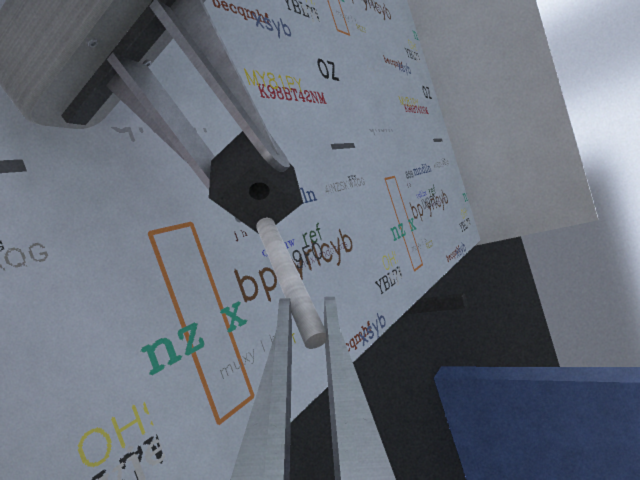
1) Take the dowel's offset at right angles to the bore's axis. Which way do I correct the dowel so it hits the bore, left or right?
left

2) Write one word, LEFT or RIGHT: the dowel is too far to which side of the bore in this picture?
RIGHT

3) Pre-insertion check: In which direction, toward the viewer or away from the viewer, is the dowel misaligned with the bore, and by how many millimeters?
Away from the viewer, 20 mm

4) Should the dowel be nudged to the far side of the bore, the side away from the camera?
No

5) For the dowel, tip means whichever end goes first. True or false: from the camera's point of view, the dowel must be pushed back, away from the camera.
False

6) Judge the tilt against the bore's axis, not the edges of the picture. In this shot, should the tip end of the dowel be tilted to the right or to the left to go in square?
It should be tilted to the right.
